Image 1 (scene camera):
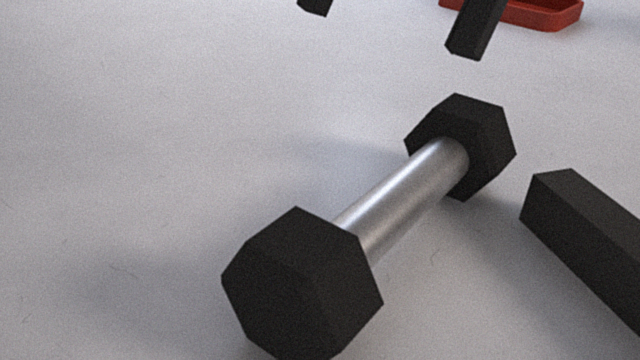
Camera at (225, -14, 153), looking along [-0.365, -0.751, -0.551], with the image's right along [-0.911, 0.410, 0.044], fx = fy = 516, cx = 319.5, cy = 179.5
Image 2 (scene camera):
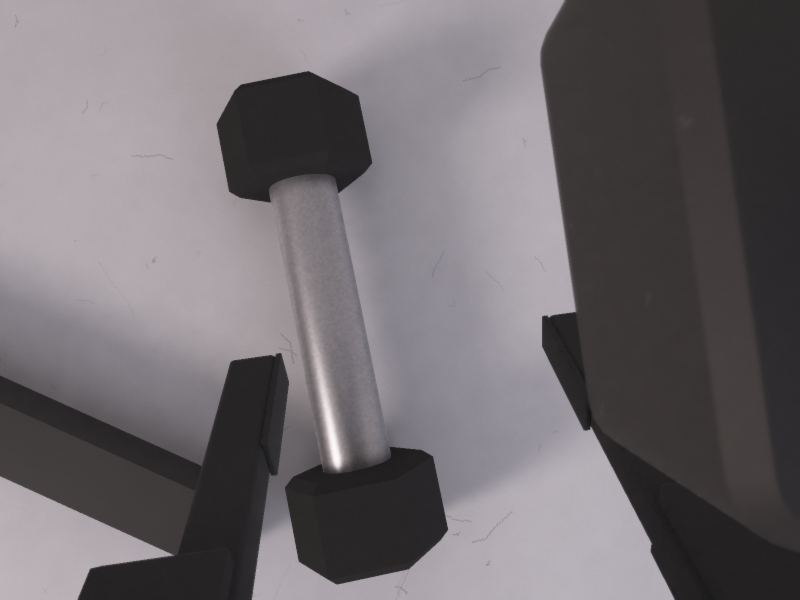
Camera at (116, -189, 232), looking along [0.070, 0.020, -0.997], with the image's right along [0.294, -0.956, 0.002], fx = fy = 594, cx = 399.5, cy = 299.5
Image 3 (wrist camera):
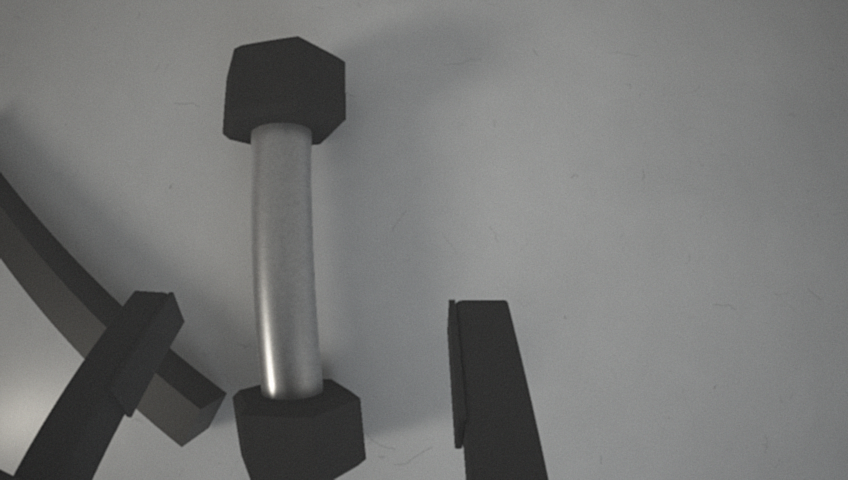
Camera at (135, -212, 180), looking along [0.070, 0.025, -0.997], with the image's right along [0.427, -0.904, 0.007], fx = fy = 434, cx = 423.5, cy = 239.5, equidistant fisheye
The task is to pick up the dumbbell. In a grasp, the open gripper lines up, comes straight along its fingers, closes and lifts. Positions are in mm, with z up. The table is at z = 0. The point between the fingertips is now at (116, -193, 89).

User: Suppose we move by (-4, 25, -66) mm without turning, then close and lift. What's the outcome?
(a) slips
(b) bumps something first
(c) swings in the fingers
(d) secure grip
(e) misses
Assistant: d

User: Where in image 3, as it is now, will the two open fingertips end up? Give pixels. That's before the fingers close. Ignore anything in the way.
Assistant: (214, 272) and (369, 276)

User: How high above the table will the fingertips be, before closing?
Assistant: 23 mm

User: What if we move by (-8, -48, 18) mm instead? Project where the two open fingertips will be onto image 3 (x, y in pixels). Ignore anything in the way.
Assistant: (331, 470) and (655, 452)
